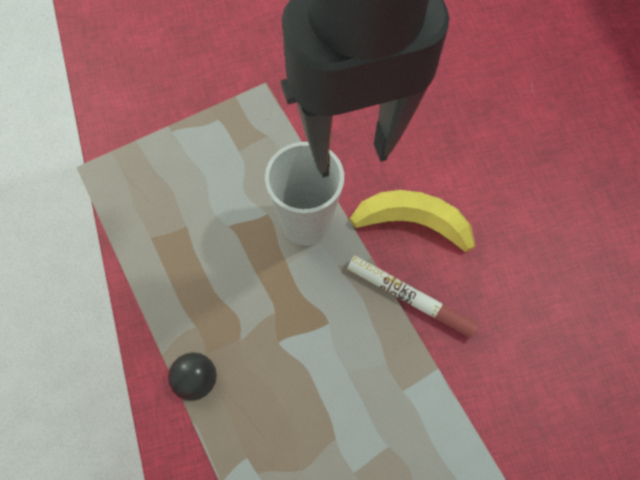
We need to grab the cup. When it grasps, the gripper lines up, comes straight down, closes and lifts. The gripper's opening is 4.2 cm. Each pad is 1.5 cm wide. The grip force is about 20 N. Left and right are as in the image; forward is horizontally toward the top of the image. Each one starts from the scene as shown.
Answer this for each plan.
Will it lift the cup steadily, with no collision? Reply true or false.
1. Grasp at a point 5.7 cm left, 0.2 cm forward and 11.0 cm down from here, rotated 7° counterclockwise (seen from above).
true
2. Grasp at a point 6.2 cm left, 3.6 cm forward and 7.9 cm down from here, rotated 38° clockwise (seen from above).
true
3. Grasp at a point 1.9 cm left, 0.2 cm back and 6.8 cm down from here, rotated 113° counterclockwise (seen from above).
false
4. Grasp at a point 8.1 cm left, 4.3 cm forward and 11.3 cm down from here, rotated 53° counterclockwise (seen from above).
false
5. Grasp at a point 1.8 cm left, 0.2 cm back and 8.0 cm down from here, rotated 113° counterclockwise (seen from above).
true
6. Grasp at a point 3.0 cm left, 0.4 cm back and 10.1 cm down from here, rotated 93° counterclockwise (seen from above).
true
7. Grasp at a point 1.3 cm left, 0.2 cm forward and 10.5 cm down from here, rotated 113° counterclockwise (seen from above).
true
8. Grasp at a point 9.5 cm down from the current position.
false
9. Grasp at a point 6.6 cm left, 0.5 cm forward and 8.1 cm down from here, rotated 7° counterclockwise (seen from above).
true
